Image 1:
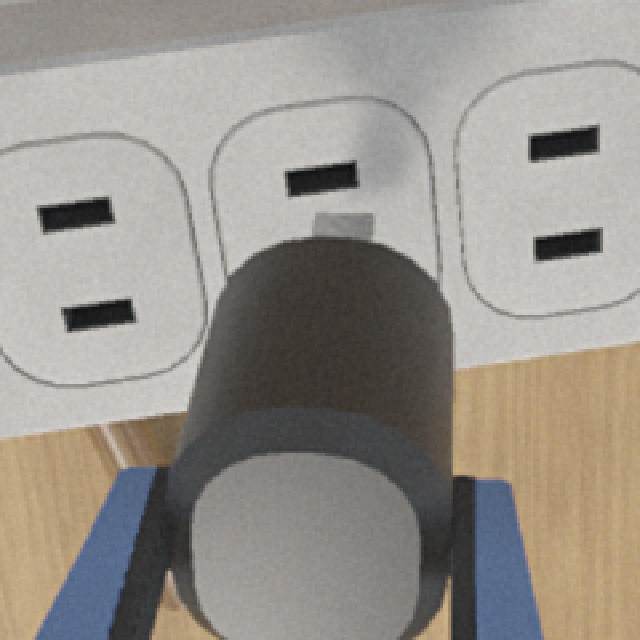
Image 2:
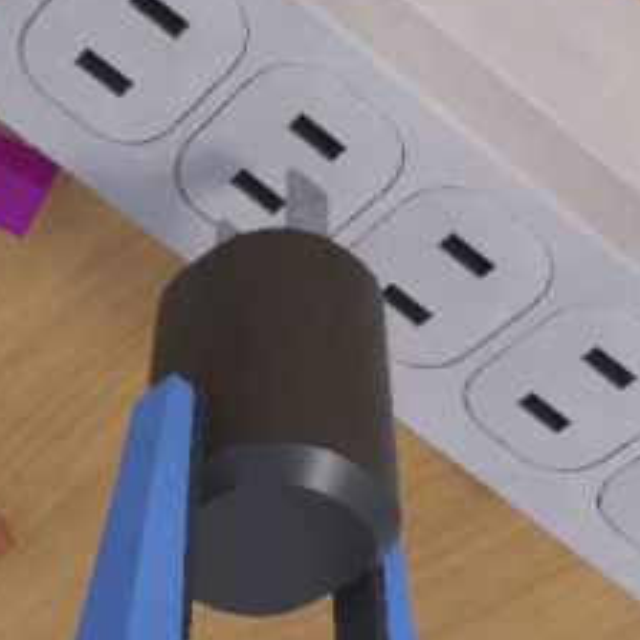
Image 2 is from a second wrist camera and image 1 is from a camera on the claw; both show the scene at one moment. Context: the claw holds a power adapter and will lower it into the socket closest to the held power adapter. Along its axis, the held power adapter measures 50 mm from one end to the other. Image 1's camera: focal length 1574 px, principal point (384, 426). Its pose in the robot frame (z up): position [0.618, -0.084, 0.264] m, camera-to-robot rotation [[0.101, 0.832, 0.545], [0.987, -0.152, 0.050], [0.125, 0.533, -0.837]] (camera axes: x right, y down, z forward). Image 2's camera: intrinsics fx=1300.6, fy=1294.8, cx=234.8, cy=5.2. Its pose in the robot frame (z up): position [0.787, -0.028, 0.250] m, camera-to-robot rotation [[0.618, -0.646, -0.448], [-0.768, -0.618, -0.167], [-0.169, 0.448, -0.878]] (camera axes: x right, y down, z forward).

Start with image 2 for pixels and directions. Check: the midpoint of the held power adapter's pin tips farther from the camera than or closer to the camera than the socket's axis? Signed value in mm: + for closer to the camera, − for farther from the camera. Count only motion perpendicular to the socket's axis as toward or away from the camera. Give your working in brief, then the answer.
Image 2: leading end at (271, 206), socket at (287, 165)
Image 1: leading end at (345, 271), socket at (328, 230)
Let g be the gap along the axis, d the offset away from image 2's camera, and s the offset to the right in image 2
s ≈ -0.7 mm
In image 2 it looks 5.7 mm out along the axis: 0.57 g + 0.82 d = 5.7
In image 1 it looks 4.6 mm out along the axis: 0.44 g - 0.82 d + 0.36 s = 4.6
Solving: g = 10.4 mm, d = -0.3 mm
Final answer: 0.3

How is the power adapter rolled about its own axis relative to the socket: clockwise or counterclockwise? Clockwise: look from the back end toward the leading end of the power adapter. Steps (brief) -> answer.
Across its leading end, its midline runs from (254, 193) to (288, 219)
Matched to the socket, that would run from (252, 195) to (290, 218)
So it's rolled about 6° clockwise
Final answer: clockwise

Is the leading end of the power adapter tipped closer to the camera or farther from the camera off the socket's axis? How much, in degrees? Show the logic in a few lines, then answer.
If it were straight, the power adapter would be seen about 37° from end-on
It's seen about 42° from end-on
Its back end leans 42 - 37 = 5° farther from the camera, so its leading end points closer to the camera
Final answer: closer, 5 deg

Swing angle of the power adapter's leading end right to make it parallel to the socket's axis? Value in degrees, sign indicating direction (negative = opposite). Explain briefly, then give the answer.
Leading end at (271, 206)
50 mm back along its center line: (265, 548)
If it were straight, that would be at (196, 507)
The difference has a component of 77.0 px right
At about 10.31 px/mm, that's 77.0 / 10.31 = 7.5 mm
Its back end leans asin(7.5 / 50) = 9° that way, so its leading end points left
Final answer: 9

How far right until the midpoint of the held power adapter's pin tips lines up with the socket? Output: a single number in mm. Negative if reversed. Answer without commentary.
0.7
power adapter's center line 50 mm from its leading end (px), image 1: (306, 559)
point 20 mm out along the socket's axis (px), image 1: (347, 313)
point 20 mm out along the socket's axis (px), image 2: (265, 254)
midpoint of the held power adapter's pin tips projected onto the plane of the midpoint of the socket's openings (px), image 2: (282, 162)
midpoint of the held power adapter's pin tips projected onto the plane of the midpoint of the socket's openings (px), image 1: (335, 229)
